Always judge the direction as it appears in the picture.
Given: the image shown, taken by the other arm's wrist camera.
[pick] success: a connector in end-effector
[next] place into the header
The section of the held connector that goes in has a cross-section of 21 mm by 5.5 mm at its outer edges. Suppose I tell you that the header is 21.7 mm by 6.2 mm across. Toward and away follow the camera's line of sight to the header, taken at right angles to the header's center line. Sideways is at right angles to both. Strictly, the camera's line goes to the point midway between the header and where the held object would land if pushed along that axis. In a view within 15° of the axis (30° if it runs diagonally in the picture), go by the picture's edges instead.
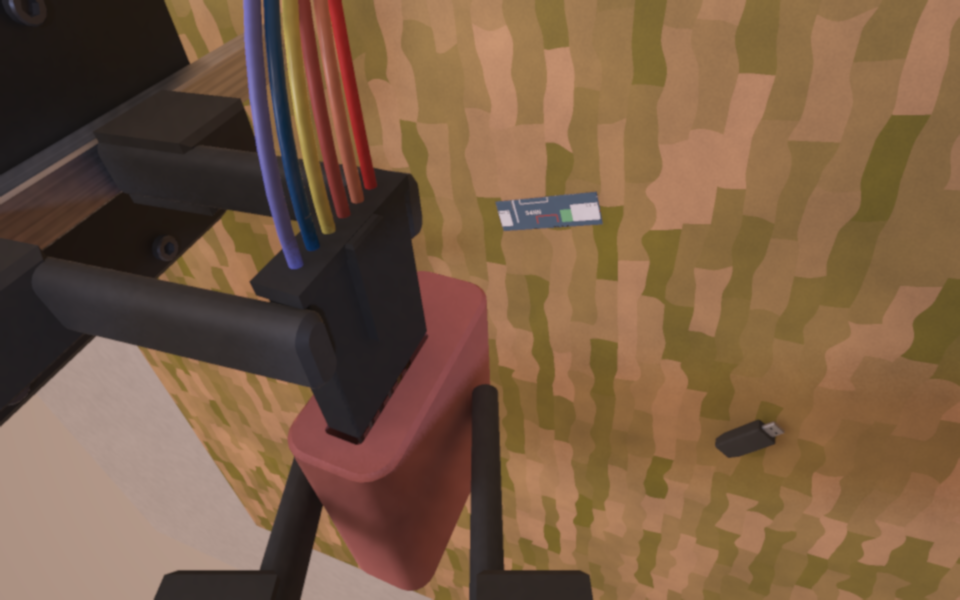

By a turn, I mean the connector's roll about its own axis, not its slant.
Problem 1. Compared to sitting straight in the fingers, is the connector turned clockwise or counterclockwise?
clockwise
